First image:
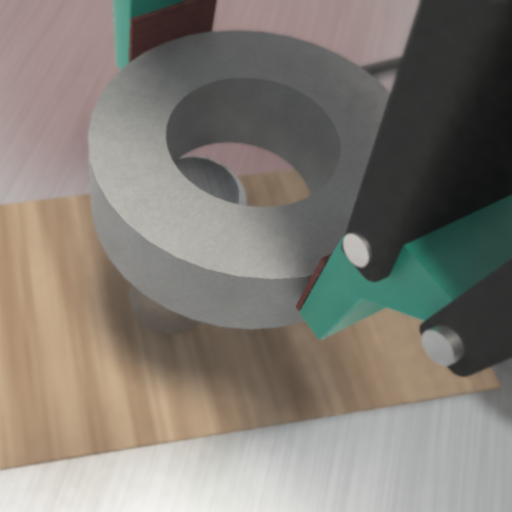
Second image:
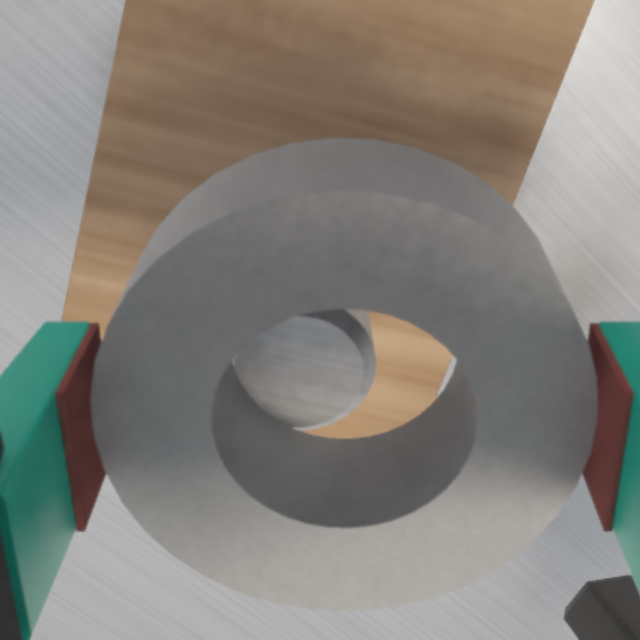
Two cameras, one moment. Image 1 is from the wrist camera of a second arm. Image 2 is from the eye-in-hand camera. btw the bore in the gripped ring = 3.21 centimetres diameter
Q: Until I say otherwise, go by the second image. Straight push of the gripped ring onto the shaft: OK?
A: No. Tilt the gripped ring's tail end 3° right, pivoting on its leading end. Move the gripped ring 0.007 m left and 0.005 m away from the camera. Then guide it straight on.
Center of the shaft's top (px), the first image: [196, 190]
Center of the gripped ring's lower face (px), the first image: [235, 199]
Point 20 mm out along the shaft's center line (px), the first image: [212, 126]
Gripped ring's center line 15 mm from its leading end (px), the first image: [249, 150]
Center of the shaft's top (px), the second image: [298, 373]
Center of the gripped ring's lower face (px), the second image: [344, 344]
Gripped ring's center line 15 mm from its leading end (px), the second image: [344, 408]
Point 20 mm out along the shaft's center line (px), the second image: [298, 462]
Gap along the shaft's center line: 0.002 m
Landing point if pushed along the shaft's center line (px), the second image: [343, 338]
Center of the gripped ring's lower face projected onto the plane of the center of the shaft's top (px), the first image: [234, 204]
